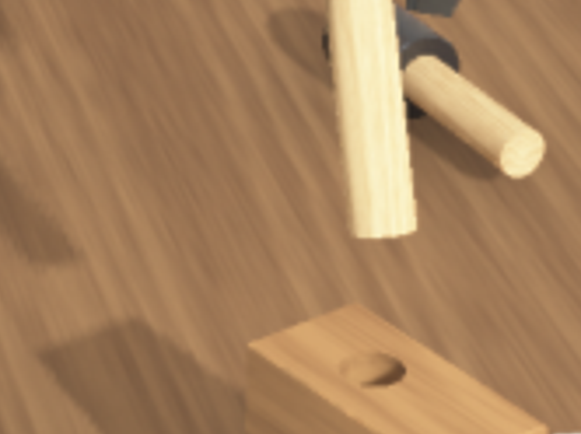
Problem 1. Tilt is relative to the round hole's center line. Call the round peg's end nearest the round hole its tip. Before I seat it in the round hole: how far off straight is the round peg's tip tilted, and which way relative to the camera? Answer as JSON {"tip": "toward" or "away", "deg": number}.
{"tip": "toward", "deg": 19.5}
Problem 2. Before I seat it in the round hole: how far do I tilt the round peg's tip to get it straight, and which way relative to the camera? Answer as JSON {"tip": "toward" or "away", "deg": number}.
{"tip": "away", "deg": 19.5}
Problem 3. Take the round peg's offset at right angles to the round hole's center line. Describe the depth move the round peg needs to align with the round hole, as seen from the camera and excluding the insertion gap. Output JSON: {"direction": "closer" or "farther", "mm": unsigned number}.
{"direction": "closer", "mm": 4.3}
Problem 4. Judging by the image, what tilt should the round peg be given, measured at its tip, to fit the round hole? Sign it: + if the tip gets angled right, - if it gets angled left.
-8.1°
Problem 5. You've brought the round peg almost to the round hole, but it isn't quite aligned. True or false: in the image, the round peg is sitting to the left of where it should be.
False
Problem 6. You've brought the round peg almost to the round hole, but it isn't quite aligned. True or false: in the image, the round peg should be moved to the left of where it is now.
True
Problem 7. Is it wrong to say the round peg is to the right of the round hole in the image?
No
